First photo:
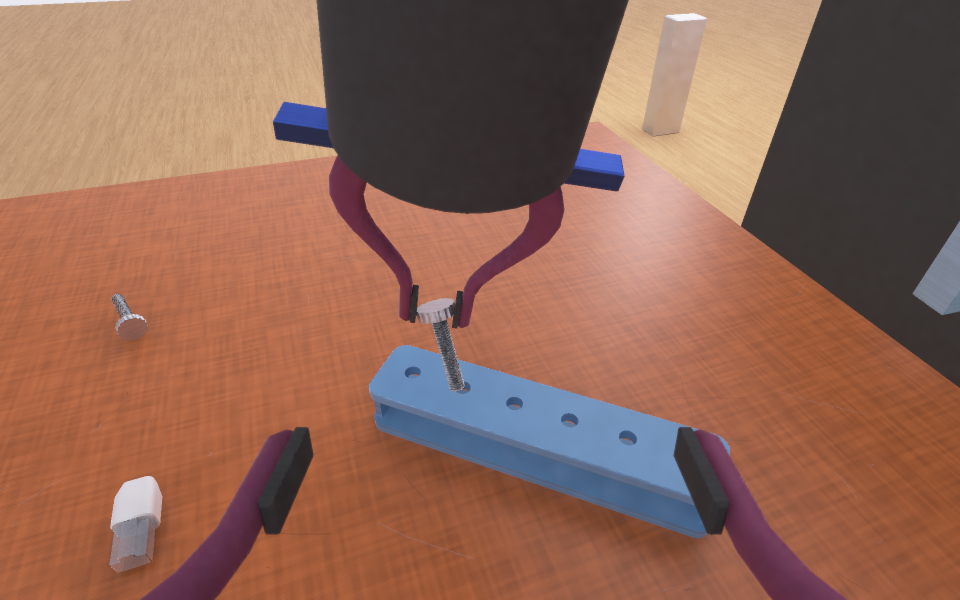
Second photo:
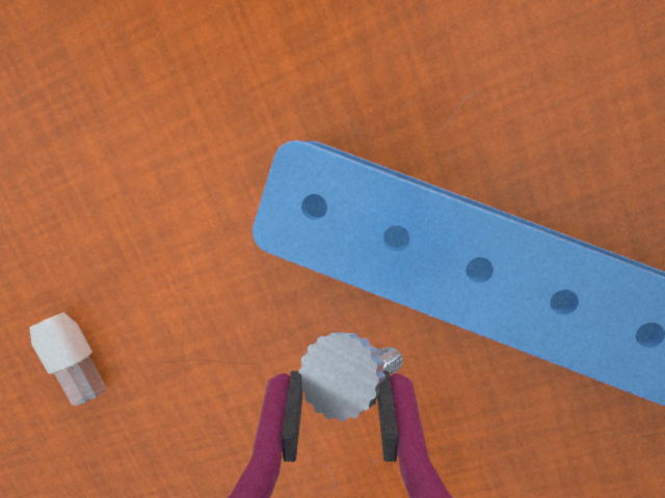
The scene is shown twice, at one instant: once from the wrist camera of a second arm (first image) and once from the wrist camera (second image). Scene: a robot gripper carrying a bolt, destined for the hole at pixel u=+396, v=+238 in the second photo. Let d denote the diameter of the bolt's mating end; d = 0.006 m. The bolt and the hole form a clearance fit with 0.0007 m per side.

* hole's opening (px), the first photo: (462, 387)
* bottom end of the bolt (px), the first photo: (457, 387)
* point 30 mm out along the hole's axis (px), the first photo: (461, 338)
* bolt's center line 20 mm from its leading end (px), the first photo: (444, 340)
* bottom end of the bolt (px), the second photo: (390, 359)
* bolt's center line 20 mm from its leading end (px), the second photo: (363, 368)
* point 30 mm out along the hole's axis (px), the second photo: (393, 266)
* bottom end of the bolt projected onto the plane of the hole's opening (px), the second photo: (393, 318)
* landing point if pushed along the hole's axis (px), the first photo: (458, 431)
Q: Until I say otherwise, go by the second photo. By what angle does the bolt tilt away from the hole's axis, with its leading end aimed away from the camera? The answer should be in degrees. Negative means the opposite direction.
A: +20
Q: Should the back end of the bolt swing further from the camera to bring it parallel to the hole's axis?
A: yes
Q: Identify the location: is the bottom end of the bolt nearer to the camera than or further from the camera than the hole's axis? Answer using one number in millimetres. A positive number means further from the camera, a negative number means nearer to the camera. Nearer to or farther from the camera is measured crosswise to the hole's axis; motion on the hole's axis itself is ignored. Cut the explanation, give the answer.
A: +24
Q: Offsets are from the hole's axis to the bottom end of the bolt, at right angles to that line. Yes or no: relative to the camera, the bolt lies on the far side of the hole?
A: Yes
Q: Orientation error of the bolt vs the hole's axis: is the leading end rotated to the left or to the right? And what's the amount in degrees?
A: 15° right
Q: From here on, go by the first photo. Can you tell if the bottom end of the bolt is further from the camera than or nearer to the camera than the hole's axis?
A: nearer
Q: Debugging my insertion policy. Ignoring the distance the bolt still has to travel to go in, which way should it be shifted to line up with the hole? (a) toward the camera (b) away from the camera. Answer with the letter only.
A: b
